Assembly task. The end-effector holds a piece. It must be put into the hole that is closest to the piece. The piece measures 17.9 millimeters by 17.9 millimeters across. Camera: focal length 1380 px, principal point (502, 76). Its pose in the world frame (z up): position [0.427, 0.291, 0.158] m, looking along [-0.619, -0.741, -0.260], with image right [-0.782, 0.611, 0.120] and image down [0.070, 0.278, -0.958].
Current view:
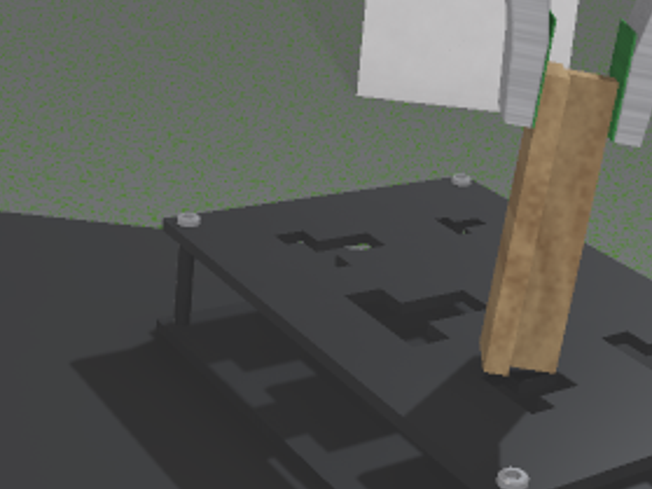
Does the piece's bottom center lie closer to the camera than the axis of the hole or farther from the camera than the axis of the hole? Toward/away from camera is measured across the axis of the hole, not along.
farther
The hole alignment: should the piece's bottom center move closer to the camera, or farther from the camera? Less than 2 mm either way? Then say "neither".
closer
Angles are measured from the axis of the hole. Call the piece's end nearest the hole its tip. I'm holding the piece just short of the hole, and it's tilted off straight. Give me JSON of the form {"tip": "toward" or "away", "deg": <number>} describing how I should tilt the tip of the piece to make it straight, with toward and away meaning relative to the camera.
{"tip": "away", "deg": 5}
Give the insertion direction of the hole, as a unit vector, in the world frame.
[0.00, 0.00, -1.00]
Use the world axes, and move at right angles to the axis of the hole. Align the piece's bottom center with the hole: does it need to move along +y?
yes
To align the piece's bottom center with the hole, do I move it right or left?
right
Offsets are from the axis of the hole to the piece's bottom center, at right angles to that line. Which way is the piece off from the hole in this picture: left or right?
left
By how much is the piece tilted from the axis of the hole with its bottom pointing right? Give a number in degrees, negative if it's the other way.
-4
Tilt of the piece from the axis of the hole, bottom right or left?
left
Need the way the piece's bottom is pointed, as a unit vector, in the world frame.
[0.11, 0.01, -0.99]
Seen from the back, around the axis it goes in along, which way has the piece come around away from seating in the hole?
Clockwise
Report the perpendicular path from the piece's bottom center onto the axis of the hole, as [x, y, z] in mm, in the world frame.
[-0.2, 7.9, 0.0]
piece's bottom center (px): (517, 362)
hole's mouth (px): (537, 386)
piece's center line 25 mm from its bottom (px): (538, 265)
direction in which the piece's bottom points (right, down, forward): [-0.20, 0.96, 0.18]
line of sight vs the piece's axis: 68°
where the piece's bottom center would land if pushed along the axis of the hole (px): (516, 372)
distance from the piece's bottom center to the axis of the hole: 8 mm
